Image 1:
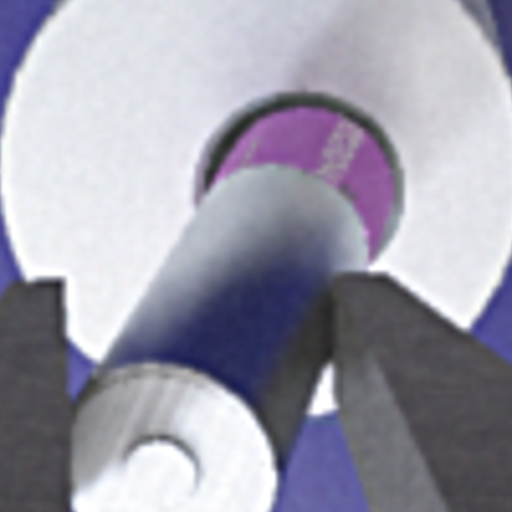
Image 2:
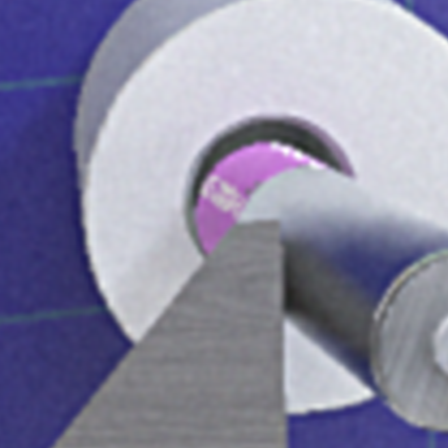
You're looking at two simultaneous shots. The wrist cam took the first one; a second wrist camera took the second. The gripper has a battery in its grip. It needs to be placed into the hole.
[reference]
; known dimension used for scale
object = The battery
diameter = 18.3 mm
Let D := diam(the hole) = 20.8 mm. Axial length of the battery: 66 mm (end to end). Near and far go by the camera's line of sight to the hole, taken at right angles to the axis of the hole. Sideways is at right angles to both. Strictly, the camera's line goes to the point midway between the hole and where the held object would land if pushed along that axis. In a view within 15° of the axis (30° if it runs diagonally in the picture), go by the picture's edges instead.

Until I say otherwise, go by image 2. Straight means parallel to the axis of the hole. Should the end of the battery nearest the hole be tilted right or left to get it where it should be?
right
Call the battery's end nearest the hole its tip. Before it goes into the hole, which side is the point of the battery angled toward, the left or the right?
It's angled toward the left.
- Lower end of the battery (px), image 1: (309, 187)
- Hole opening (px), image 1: (298, 193)
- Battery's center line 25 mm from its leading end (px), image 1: (263, 276)
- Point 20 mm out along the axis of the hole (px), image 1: (294, 254)
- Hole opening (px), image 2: (270, 200)
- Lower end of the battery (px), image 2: (263, 212)
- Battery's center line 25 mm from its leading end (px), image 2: (325, 253)
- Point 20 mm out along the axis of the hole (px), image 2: (292, 241)
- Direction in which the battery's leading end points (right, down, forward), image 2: [-0.28, -0.18, 0.94]
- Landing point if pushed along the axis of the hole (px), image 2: (261, 209)
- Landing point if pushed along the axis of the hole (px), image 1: (309, 182)
